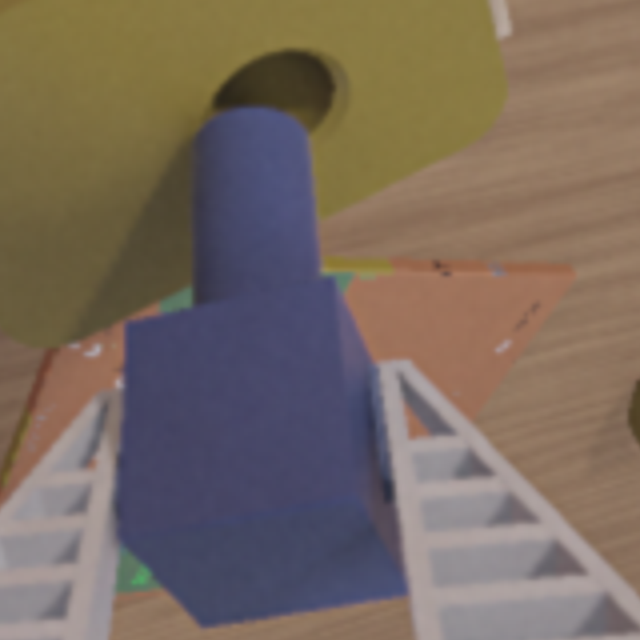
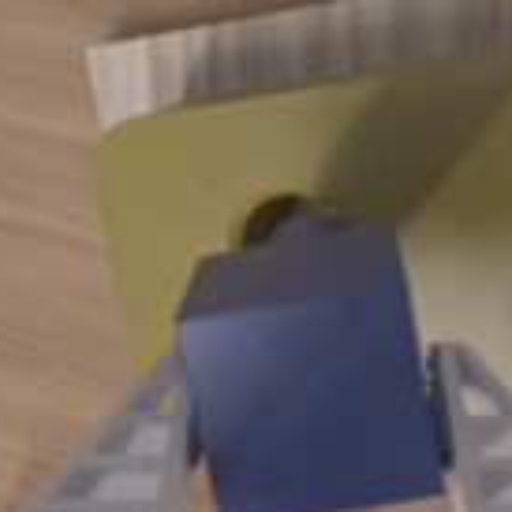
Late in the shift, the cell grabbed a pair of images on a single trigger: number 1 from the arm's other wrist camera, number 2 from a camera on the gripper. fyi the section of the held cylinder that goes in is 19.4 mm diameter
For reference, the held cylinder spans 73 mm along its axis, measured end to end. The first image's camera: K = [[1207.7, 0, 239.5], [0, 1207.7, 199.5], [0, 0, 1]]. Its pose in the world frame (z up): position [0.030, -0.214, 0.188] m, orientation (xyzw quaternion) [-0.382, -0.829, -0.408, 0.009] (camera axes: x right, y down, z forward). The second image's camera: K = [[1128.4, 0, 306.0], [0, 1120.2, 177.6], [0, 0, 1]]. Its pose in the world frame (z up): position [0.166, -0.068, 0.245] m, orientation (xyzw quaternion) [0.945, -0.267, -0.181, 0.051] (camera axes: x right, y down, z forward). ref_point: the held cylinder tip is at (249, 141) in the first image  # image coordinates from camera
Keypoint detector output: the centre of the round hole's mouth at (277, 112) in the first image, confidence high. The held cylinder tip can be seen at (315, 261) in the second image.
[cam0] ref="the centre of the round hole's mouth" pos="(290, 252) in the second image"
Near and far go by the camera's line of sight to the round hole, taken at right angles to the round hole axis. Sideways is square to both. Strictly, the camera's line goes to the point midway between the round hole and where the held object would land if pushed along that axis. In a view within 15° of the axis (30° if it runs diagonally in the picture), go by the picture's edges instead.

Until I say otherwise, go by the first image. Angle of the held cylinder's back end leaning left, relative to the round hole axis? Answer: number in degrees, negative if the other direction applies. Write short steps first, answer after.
Tip at (249, 141)
50 mm back along its center line: (263, 407)
If it were straight, that would be at (372, 376)
The difference has a component of 110.2 px left
At about 7.36 px/mm, that's 110.2 / 7.36 = 15.0 mm
Its back end leans asin(15.0 / 50) = 17° that way, so its tip points right
Answer: 17
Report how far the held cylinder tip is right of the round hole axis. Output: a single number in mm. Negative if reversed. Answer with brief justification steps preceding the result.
Tip at (249, 141), round hole at (277, 112)
Gap along the axis ≈ 4.3 mm
Pushed straight in, it lands at (241, 124)
Its miss has a component of 37.5 px left
Scale that way ≈ 6.04 px/mm
Offset = 37.5 / 6.04 = 6.2 mm
Answer: -6.2
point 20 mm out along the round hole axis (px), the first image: (321, 192)
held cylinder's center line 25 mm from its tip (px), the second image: (314, 299)
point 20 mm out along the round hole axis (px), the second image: (253, 280)
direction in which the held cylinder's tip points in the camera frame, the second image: [0.01, -0.18, 0.98]
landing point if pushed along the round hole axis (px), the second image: (322, 255)
